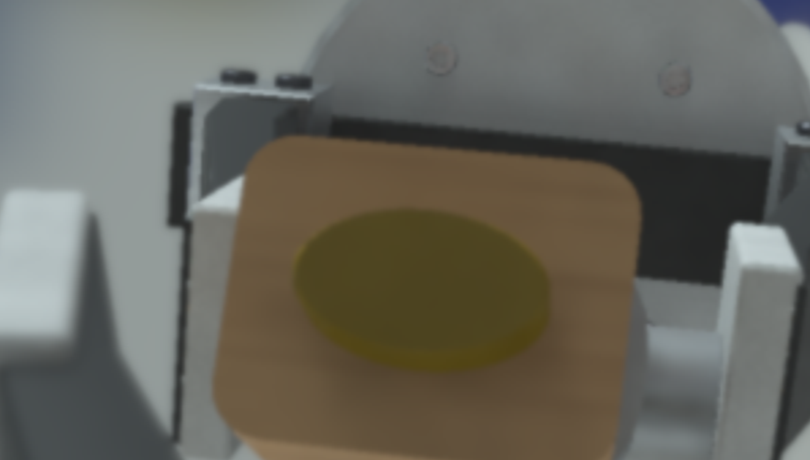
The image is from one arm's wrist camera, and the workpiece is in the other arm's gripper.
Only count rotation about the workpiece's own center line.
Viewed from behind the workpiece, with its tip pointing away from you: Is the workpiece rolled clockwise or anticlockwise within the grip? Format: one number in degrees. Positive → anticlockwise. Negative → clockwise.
0
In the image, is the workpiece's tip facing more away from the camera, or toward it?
Toward
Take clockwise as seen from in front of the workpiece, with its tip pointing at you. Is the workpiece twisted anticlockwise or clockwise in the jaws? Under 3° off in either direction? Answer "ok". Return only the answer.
ok
